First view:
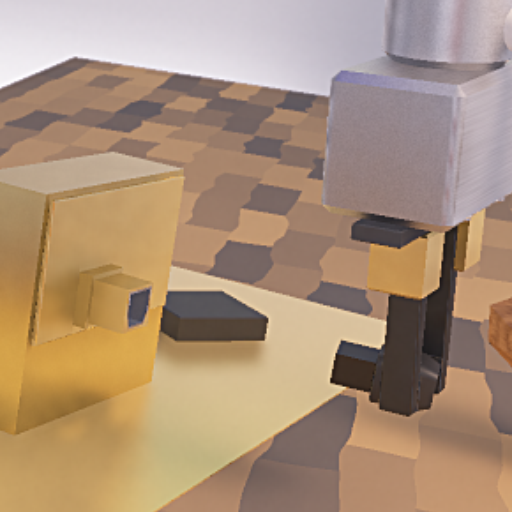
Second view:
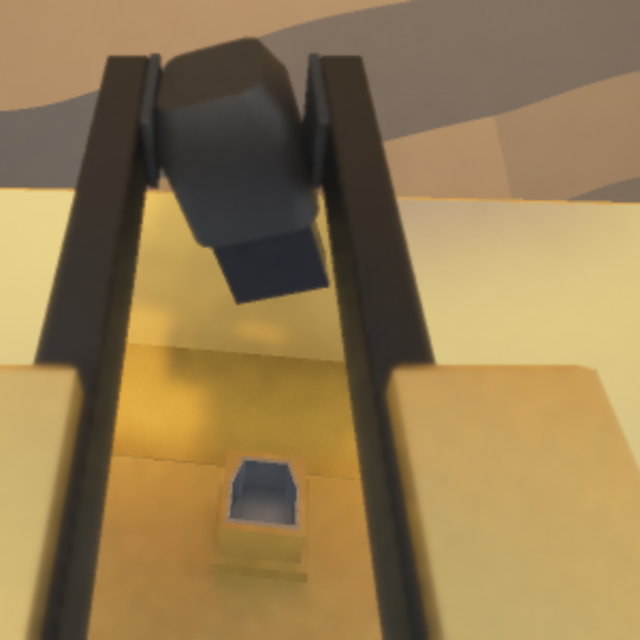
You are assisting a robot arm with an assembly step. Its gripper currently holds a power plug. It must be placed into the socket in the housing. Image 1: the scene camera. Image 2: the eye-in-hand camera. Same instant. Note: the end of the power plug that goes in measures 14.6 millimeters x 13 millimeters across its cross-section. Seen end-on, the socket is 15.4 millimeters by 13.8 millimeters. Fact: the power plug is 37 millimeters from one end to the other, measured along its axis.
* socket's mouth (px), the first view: [138, 308]
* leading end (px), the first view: [334, 362]
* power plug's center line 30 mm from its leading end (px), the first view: [416, 381]
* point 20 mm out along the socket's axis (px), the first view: [181, 321]
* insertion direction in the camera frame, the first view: [-0.82, -0.24, 0.53]
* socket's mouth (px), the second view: [264, 491]
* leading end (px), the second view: [281, 265]
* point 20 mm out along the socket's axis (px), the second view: [267, 451]
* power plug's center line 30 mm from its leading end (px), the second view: [226, 115]
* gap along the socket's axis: 85.2 mm
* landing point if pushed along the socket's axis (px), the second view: [263, 498]
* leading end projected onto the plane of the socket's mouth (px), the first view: [138, 304]
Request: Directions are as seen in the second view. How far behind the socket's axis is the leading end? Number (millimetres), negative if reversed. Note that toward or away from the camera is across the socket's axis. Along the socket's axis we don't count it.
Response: -1.6
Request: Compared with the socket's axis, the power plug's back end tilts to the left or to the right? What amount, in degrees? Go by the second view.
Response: left, 17°
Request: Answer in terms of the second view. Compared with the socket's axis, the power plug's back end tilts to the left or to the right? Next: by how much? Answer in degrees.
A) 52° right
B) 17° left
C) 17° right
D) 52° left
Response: B
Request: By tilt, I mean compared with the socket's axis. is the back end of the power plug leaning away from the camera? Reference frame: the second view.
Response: yes
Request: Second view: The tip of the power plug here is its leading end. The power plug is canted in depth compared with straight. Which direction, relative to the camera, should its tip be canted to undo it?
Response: Away from the camera
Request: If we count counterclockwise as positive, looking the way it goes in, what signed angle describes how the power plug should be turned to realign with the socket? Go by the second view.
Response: -6°
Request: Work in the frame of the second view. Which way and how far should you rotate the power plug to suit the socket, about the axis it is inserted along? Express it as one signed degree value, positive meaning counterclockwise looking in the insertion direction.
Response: -6°
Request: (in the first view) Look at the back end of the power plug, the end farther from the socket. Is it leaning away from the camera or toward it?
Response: Away
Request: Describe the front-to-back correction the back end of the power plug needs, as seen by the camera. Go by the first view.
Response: Leaning toward the camera
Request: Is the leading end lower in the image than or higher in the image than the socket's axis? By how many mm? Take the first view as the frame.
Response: higher, 1.6 mm
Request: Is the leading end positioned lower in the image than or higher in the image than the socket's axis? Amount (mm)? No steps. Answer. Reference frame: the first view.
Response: higher, 1.6 mm
